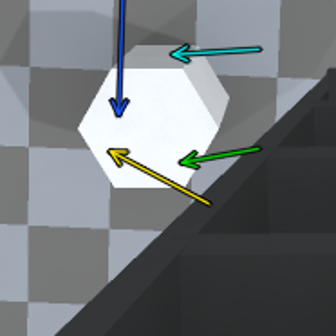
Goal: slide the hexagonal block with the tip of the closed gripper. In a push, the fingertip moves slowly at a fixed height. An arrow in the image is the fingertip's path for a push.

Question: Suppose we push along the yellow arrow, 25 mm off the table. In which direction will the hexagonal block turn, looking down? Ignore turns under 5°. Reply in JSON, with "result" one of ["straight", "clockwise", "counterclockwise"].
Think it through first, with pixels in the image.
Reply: The push goes from (209, 203) to (110, 151).
In the image, it goes mostly left.
The center of mass is at (158, 112). Projected to the push's height, it's at (155, 116).
The push's line passes below the center of mass.
Pushing left, below the center of mass, turns it clockwise.
Answer: {"result": "clockwise"}
